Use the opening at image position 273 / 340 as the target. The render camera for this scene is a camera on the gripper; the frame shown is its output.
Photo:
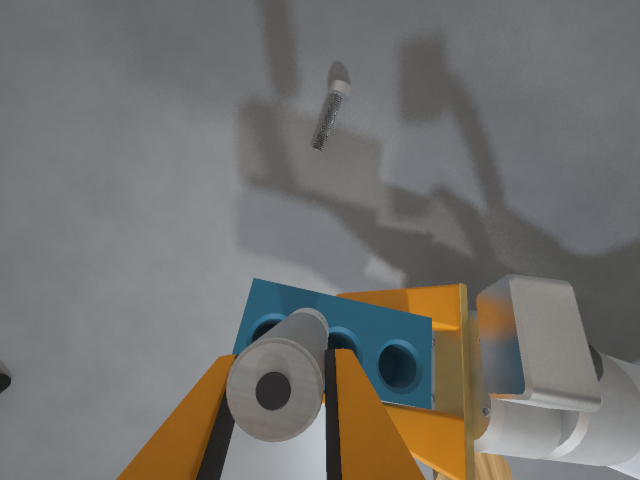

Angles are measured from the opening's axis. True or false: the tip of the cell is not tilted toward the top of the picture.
False

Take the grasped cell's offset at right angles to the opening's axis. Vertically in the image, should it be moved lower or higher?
Lower

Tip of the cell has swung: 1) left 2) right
2

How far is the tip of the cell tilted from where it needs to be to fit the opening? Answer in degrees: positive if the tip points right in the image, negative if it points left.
+13.9°

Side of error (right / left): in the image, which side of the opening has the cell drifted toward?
Right
